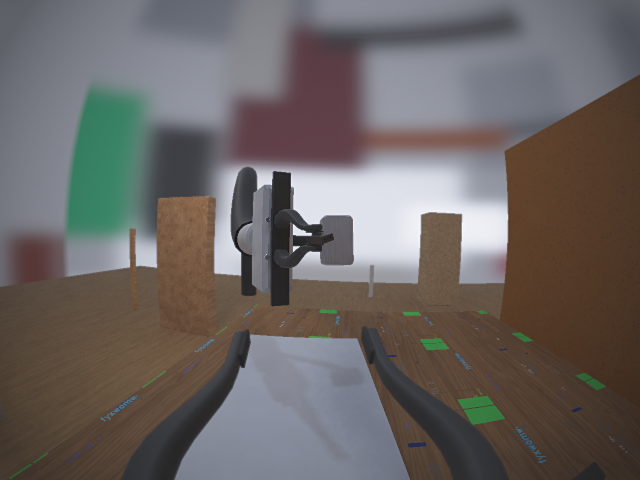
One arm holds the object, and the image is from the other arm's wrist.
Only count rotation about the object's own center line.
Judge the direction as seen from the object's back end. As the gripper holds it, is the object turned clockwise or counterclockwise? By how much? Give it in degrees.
19° clockwise
